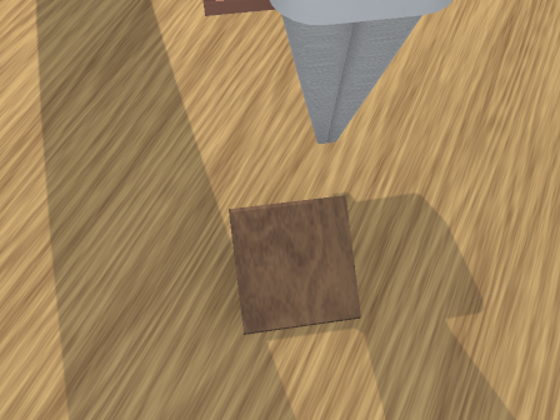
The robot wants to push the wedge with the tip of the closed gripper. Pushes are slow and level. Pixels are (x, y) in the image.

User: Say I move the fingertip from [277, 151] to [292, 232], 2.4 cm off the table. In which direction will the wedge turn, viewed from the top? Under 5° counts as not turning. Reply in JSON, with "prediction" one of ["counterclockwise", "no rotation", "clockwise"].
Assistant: {"prediction": "no rotation"}
